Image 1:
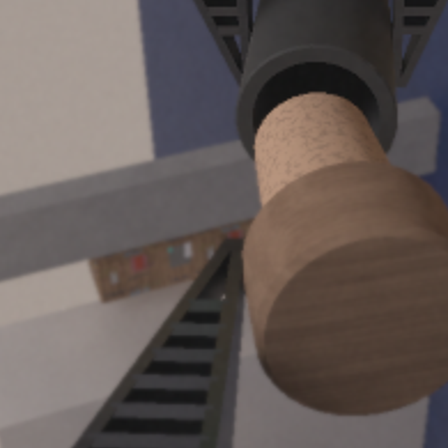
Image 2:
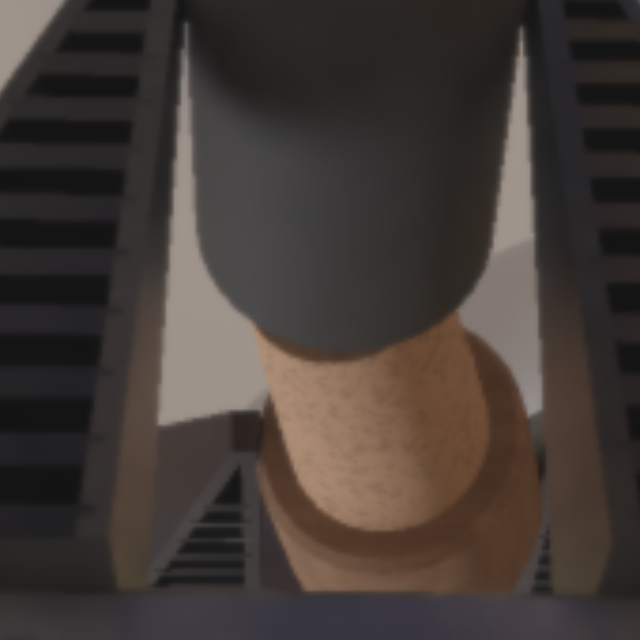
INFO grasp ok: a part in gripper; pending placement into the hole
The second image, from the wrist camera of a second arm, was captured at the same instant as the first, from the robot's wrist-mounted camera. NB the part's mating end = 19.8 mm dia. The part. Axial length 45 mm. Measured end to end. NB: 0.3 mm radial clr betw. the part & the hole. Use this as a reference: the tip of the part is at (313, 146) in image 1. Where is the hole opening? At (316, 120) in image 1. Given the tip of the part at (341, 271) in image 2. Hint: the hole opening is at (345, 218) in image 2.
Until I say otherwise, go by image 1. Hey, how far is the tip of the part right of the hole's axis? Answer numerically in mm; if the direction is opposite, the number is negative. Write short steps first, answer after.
Leading end at (313, 146), hole at (316, 120)
Gap along the axis ≈ 8.3 mm
Pushed straight in, it lands at (315, 121)
Its miss has a component of 0.9 px left
Scale that way ≈ 6.33 px/mm
Offset = 0.9 / 6.33 = 0.1 mm
Answer: -0.1

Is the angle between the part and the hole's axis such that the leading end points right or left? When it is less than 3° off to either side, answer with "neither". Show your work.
Leading end at (313, 146)
30 mm back along its center line: (350, 258)
If it were straight, that would be at (305, 260)
The difference has a component of 45.5 px right
At about 7.88 px/mm, that's 45.5 / 7.88 = 5.8 mm
Its tail end leans asin(5.8 / 30) = 11° that way, so its leading end points left
Answer: Left
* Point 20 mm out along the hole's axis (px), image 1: (311, 185)
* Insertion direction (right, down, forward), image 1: [0.03, -0.48, 0.88]
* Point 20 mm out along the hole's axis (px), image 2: (339, 344)
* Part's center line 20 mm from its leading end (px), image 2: (375, 387)
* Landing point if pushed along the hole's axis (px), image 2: (343, 216)
